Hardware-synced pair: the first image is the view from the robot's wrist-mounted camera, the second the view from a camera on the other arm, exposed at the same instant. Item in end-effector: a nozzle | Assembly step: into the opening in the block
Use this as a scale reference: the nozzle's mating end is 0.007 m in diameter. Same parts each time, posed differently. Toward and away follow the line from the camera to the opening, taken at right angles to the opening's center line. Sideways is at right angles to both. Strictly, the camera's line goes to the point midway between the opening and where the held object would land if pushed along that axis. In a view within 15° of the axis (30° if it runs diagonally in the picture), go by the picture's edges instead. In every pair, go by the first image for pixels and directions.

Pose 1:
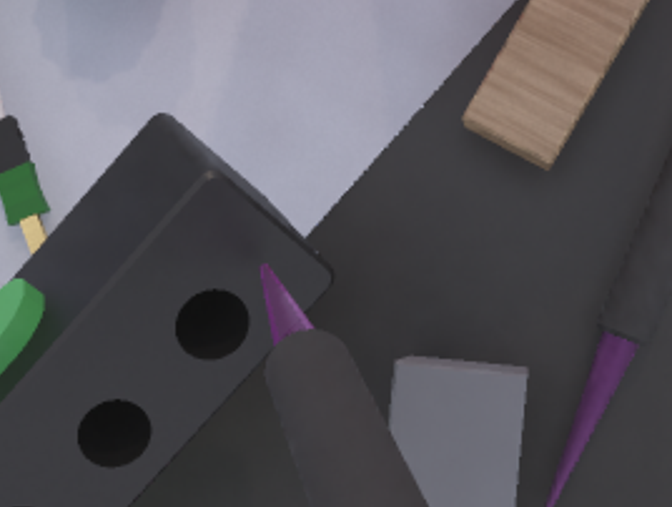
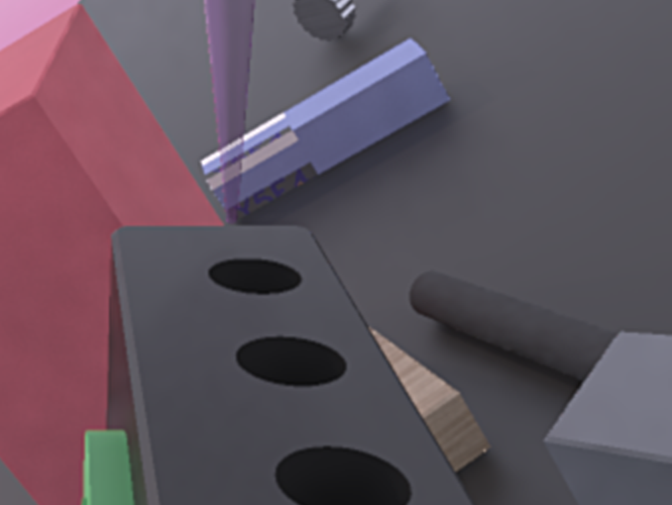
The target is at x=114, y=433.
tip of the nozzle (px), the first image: x=264, y=267
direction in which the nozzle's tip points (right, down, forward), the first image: [-0.07, -0.35, 0.93]

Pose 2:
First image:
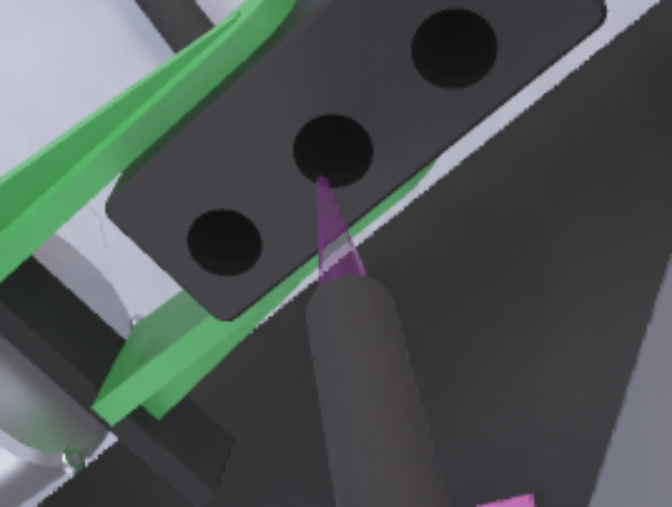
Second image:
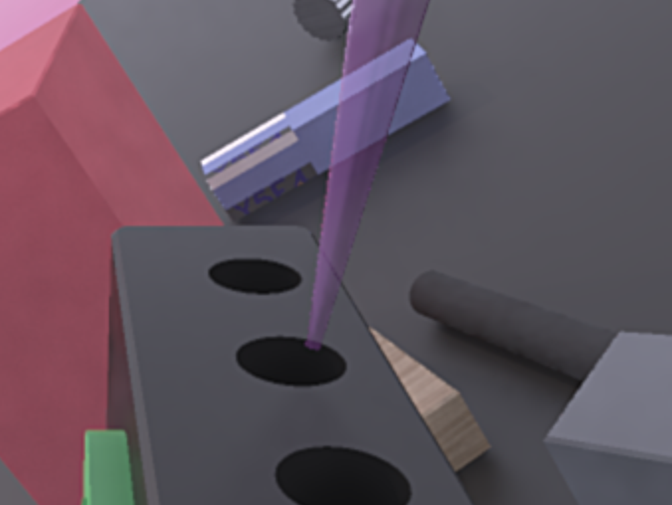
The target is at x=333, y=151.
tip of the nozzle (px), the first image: x=321, y=180
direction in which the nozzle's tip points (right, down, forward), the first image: [0.01, -0.50, 0.87]
